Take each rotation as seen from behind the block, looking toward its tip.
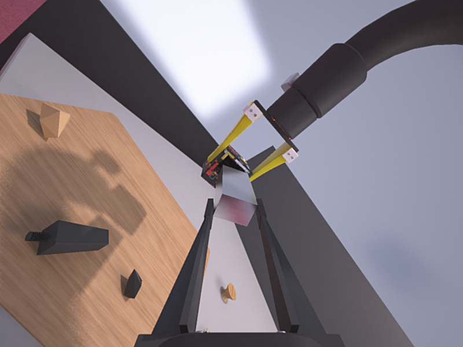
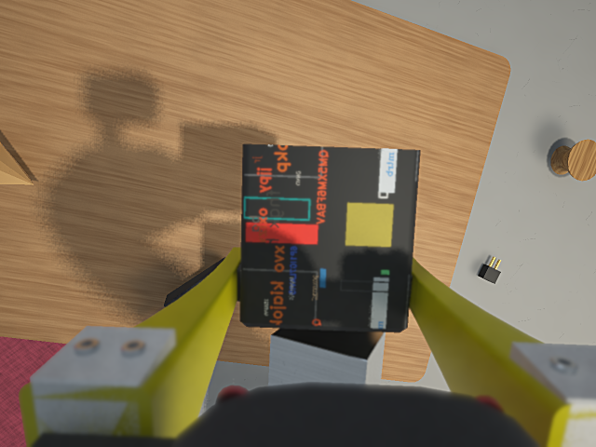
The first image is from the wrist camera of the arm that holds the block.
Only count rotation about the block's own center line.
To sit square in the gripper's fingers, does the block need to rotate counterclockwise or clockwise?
Counterclockwise
